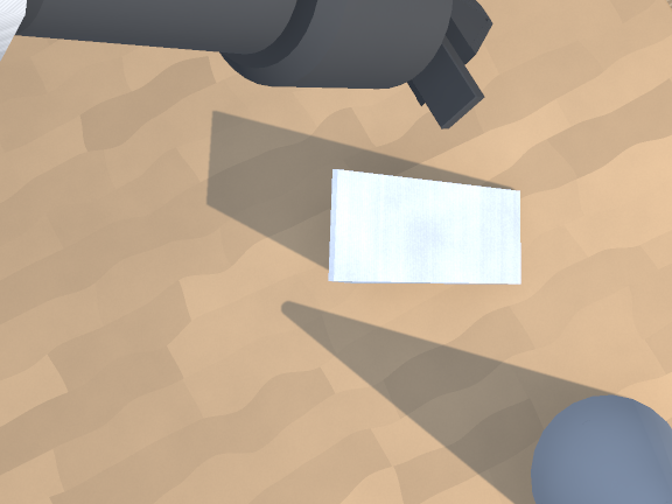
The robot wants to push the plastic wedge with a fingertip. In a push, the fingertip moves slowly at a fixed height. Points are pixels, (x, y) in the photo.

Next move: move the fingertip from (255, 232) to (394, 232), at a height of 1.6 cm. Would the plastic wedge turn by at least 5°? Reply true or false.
false
